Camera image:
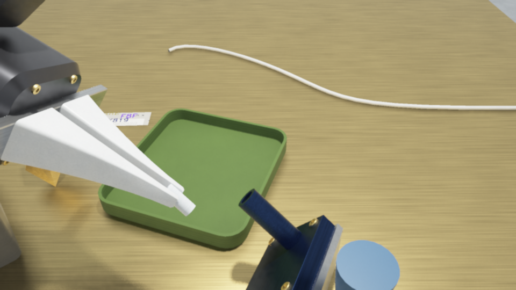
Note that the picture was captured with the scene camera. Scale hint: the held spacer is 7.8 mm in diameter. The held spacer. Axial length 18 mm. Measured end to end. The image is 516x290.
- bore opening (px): [246, 197]
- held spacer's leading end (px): [190, 210]
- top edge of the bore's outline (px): [251, 191]
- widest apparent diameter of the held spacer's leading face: 14 px
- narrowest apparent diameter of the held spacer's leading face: 2 px
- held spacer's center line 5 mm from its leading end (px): [183, 204]
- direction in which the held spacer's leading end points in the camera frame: [0.71, 0.68, 0.16]
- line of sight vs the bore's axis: 76.8°
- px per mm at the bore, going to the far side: 0.4
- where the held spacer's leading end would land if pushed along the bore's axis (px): [220, 237]
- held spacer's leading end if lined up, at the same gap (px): [219, 172]
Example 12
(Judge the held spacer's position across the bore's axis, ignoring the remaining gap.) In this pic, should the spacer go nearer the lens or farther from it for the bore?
Farther
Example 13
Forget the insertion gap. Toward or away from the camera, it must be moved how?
Away from the camera
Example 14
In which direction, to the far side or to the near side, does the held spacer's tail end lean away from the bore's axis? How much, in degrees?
0.0°
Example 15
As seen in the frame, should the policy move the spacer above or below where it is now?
Above
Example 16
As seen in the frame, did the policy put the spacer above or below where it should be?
Below
